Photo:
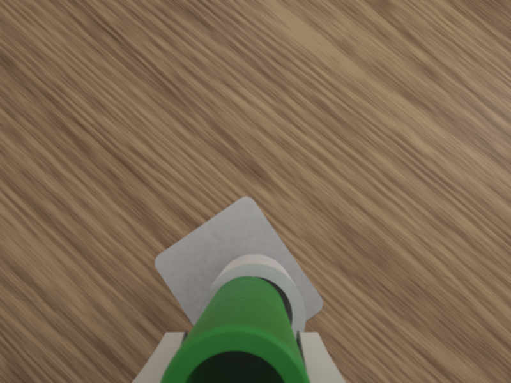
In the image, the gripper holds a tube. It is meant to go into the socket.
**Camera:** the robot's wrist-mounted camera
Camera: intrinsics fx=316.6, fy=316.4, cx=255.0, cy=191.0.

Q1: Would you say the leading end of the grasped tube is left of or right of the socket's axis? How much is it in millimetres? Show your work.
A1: Tip at (247, 315), socket at (253, 316)
Gap along the axis ≈ 2.1 mm
Pushed straight in, it lands at (247, 313)
Its miss has a component of 6.6 px left
Scale that way ≈ 2.1 px/mm
Offset = 6.6 / 2.1 = 3.1 mm
Answer: left, 3.1 mm

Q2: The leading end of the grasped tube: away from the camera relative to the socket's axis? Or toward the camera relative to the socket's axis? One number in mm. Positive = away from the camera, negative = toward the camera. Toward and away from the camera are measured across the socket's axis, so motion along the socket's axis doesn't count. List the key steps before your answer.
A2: Tip at (247, 315), socket at (253, 316)
Gap along the axis ≈ 2.1 mm
Pushed straight in, it lands at (247, 313)
Its miss has a component of 2.2 px toward the camera
Scale that way ≈ 2.18 px/mm
Offset = 2.2 / 2.18 = 1.0 mm
Answer: -1.0
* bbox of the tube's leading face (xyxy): [209, 276, 285, 355]
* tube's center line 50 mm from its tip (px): (241, 357)
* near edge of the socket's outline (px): (255, 276)
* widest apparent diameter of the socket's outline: 80 px
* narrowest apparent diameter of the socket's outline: 77 px
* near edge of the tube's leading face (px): (249, 276)
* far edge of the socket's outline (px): (251, 357)
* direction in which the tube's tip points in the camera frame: [0.01, 0.12, 0.99]
